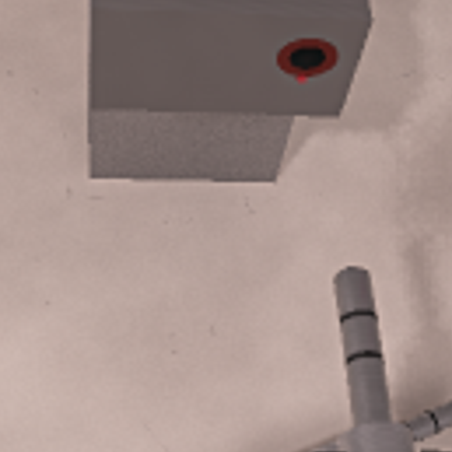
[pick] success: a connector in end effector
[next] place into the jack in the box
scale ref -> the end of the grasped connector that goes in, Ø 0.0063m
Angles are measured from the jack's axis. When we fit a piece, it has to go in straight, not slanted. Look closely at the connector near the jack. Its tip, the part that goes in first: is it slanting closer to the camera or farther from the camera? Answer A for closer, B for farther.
B

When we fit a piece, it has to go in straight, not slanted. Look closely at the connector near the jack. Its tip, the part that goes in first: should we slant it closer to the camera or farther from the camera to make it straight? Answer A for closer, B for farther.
A

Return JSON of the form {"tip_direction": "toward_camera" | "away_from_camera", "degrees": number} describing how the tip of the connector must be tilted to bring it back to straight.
{"tip_direction": "toward_camera", "degrees": 6}

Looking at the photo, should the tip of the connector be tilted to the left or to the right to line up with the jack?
To the right.

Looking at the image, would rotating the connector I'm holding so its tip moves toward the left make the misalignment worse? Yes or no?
Yes

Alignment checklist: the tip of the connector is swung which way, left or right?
left

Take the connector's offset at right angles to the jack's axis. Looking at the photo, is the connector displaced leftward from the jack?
No

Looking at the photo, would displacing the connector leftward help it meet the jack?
Yes

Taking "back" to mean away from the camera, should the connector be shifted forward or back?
forward

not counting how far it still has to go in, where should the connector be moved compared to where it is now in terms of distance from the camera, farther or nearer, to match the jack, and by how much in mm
nearer, 3 mm
